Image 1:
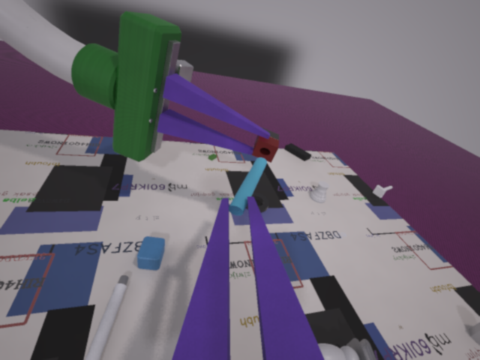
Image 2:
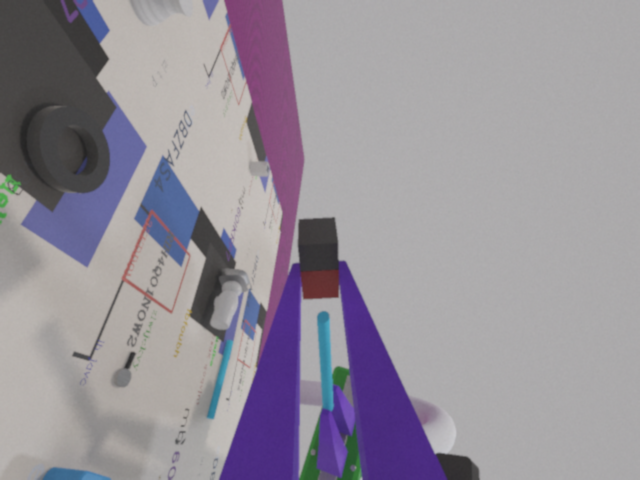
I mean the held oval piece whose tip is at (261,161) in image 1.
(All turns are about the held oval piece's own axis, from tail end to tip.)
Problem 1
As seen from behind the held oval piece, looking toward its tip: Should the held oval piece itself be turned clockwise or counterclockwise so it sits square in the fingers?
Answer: Counterclockwise

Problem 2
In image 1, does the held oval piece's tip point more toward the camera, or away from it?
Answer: Away
